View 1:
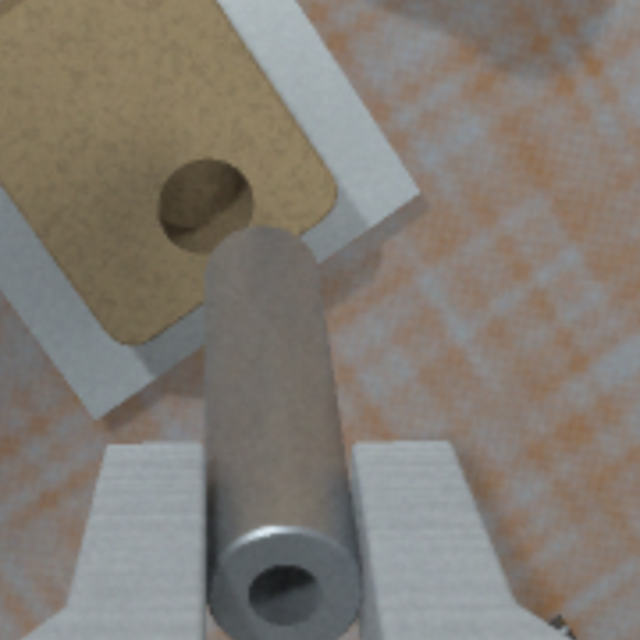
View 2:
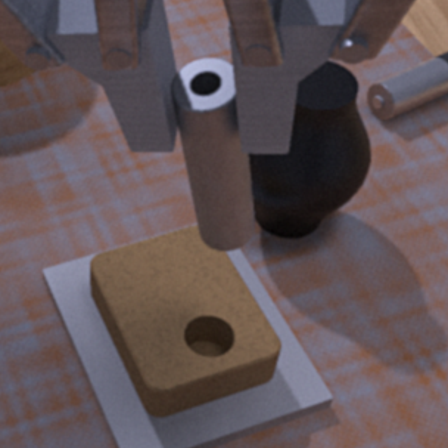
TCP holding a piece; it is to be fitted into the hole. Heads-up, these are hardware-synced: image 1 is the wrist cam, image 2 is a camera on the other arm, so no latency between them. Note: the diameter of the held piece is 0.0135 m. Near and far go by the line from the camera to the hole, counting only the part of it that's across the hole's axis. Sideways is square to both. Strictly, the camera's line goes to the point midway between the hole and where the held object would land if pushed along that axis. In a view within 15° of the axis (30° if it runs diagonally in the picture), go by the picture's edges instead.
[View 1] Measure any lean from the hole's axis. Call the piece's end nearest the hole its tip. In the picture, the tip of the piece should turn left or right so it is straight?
left

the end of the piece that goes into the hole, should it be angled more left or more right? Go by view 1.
left

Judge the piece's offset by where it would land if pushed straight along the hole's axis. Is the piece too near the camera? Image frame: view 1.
Yes

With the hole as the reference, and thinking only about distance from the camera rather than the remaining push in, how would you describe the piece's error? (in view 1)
Closer to the camera than the target

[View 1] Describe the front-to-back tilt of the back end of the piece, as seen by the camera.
Leaning away from the camera
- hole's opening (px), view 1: (205, 206)
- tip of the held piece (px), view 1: (262, 277)
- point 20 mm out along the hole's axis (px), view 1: (230, 249)
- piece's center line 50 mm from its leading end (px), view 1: (284, 578)
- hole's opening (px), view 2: (209, 335)
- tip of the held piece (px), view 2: (226, 227)
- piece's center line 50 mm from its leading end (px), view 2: (206, 90)
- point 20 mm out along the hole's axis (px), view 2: (216, 292)
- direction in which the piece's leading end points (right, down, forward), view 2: [0.24, 0.46, 0.85]
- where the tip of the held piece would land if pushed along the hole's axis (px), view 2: (210, 325)
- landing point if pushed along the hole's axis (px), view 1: (205, 182)
